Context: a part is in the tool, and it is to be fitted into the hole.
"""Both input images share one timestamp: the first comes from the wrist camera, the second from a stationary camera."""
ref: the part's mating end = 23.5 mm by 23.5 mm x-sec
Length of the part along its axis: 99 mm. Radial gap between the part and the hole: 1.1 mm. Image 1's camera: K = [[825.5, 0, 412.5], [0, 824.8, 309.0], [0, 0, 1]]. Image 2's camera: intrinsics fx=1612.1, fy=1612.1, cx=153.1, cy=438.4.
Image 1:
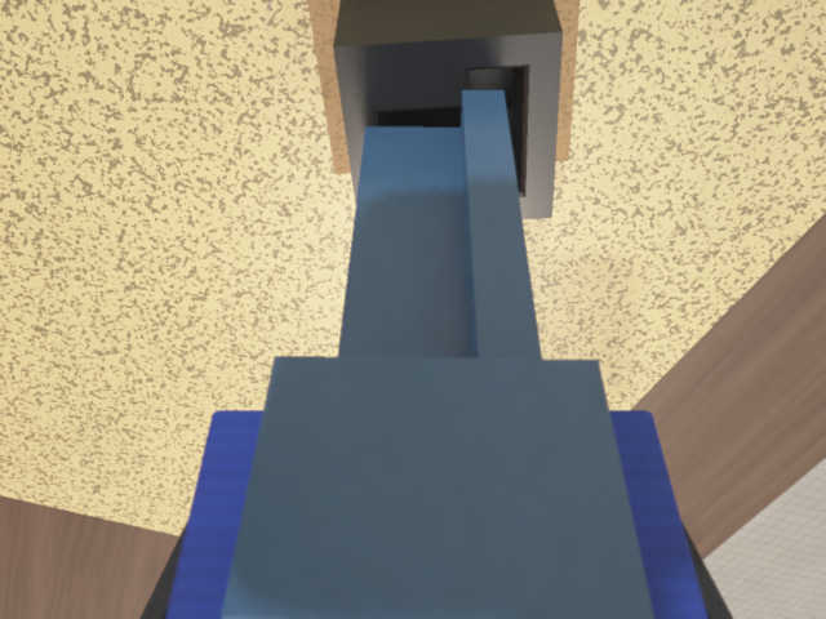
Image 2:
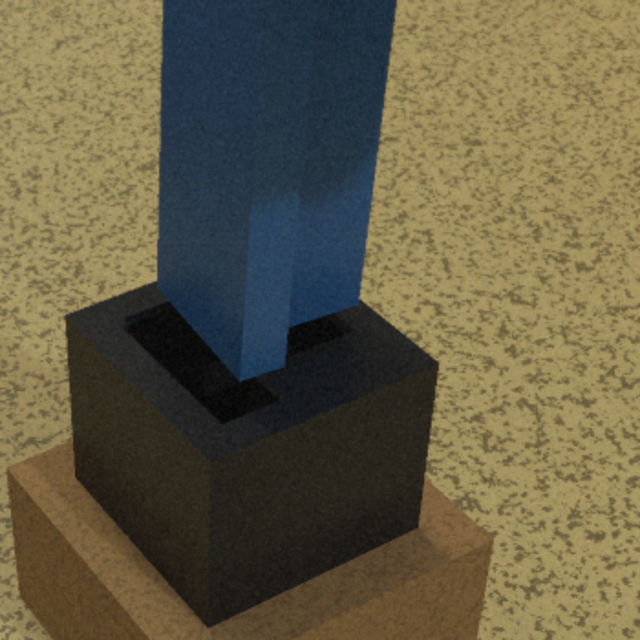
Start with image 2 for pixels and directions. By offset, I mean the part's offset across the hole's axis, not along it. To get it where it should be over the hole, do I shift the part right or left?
left

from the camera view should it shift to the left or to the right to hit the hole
to the left

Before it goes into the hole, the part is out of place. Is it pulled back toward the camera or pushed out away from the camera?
Pushed out

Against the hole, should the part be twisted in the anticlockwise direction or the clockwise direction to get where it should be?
anticlockwise

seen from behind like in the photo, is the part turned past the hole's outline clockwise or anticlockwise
clockwise

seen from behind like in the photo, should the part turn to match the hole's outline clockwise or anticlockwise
anticlockwise

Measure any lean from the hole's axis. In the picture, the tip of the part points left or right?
left
